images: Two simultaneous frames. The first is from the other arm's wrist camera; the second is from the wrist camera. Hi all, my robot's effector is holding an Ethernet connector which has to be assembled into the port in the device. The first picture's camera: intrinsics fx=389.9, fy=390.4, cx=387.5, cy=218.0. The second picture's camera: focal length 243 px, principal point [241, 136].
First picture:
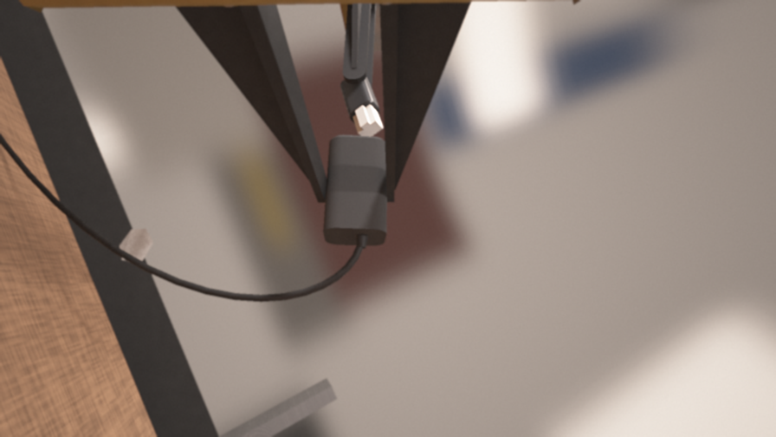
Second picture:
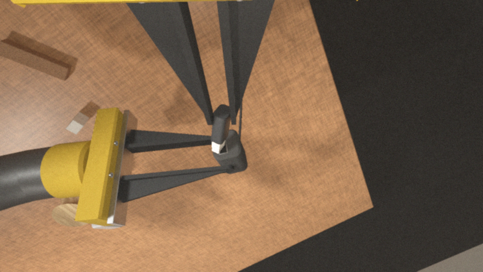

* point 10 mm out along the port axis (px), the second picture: [220, 143]
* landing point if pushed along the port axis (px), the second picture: [219, 150]
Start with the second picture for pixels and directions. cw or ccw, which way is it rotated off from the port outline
cw
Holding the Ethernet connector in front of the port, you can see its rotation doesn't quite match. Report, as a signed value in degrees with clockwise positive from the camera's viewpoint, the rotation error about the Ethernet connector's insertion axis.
+36 degrees
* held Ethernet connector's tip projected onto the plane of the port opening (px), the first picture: [370, 142]
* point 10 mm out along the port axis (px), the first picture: [365, 128]
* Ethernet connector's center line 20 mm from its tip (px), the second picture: [220, 133]
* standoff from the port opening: 6.6 mm
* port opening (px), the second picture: [222, 147]
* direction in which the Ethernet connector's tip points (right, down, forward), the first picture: [0.24, 0.74, -0.62]
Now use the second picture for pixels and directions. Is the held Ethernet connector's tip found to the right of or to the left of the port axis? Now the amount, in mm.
2.4 mm left
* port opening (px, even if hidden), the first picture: [364, 144]
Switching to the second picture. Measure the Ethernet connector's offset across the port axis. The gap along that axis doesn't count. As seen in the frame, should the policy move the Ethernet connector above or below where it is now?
Above
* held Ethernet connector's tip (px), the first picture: [370, 130]
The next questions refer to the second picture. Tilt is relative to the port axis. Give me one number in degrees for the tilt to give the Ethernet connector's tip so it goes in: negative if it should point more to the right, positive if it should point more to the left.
-17°
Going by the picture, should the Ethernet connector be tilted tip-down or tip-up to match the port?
tip-up
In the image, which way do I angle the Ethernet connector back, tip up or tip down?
Tip up
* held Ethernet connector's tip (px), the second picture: [218, 148]
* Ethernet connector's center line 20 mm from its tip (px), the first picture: [363, 109]
